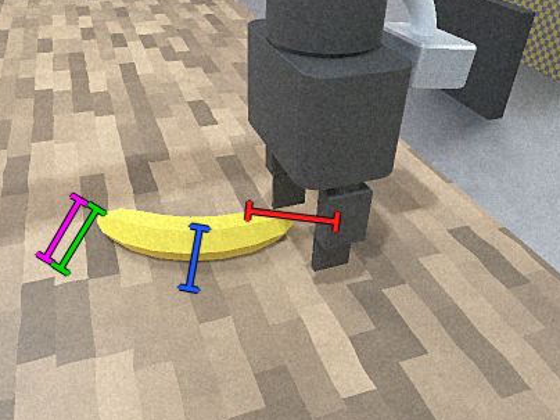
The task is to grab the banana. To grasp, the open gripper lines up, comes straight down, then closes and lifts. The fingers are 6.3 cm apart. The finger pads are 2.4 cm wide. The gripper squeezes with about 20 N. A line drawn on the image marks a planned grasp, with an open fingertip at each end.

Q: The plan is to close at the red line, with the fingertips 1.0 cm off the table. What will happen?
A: It slips out as the fingers close.
